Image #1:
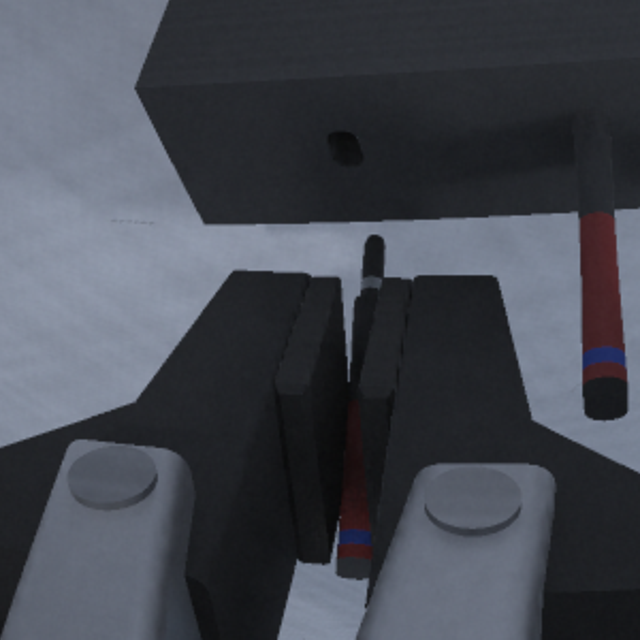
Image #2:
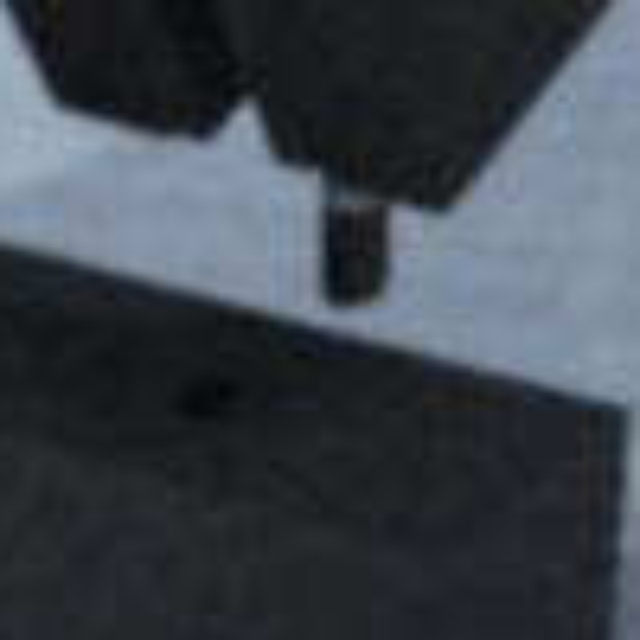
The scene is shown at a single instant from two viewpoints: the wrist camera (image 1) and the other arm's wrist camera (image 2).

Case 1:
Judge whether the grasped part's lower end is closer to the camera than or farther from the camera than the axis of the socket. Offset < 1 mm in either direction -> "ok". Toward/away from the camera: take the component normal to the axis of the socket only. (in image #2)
Farther
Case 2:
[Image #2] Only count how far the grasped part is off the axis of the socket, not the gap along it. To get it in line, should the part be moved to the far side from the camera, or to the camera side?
To the camera side, 10.3 mm.
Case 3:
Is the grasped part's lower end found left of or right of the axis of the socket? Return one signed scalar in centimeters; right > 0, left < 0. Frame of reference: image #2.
0.60
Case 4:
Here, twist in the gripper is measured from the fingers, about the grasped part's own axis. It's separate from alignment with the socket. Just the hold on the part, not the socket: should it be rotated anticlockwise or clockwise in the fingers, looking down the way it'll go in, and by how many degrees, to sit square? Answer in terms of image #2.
Anticlockwise, 9°
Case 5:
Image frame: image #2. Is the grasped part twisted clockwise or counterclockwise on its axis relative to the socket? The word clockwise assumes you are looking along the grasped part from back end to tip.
Clockwise
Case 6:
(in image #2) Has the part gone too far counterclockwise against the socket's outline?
No
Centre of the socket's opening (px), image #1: (345, 149)
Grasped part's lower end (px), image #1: (374, 243)
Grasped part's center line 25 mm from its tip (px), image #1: (357, 527)
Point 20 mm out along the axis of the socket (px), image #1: (308, 386)
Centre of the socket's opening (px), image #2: (203, 396)
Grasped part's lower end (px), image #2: (353, 300)
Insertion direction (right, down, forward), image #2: [-0.07, 0.93, 0.37]
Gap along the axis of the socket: 0.02 cm
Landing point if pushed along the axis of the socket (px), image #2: (353, 304)
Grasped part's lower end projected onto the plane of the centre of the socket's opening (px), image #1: (375, 241)
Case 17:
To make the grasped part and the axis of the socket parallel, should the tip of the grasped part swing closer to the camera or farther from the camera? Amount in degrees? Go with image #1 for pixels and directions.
0 degrees
